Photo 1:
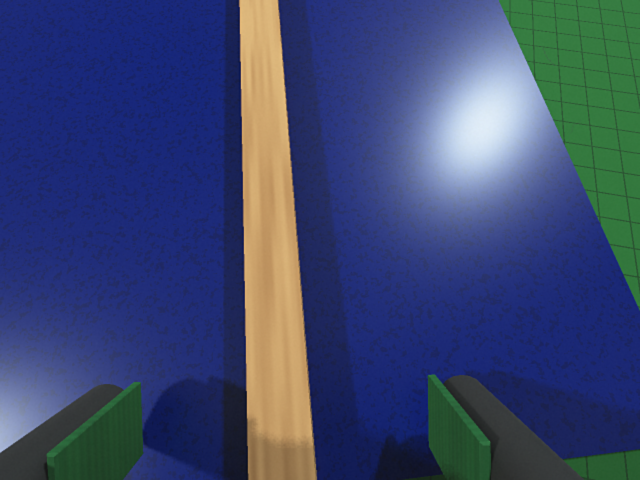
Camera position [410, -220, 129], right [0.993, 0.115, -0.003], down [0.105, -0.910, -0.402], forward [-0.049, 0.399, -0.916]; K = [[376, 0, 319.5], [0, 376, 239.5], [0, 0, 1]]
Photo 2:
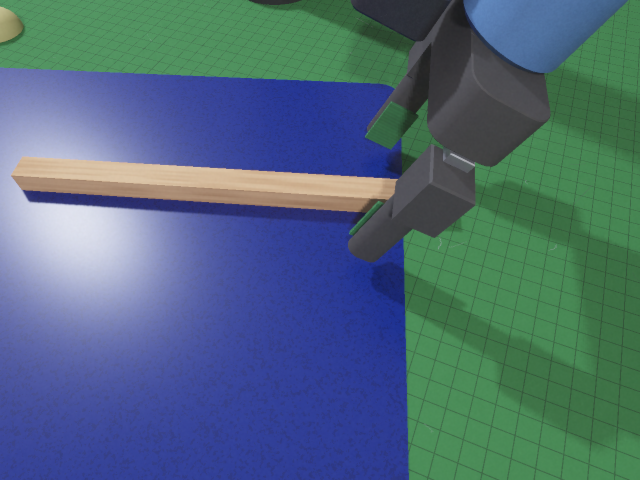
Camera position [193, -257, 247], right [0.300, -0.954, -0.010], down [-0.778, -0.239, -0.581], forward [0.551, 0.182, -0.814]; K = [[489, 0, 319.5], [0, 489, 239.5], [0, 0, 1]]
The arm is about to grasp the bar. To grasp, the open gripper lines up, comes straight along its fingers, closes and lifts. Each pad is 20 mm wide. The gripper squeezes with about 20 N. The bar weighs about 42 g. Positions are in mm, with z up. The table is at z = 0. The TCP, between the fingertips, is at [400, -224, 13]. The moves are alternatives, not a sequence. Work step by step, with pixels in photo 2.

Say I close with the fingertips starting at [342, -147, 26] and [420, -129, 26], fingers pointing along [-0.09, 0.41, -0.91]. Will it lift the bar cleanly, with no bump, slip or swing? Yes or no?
Open fingertips: [218, 215] and [243, 122]
Their height above the table: 26 mm
Way in: clear.
Between the pads: nothing. They close 8 mm short of it.
Answer: No

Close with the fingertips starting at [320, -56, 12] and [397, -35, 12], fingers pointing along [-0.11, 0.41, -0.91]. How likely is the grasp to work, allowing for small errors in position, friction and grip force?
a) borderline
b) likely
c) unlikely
Open fingertips: [72, 222] and [110, 132]
Their height above the table: 12 mm
Way in: clear.
The fingers overlap it by 7 mm from their tips.
Width at the pads: 17 mm
Once gripped, the pads press on it head-on.
Weight: about 42 g
Center of mass: [226, 186]
The pads can hold that.
Answer: b
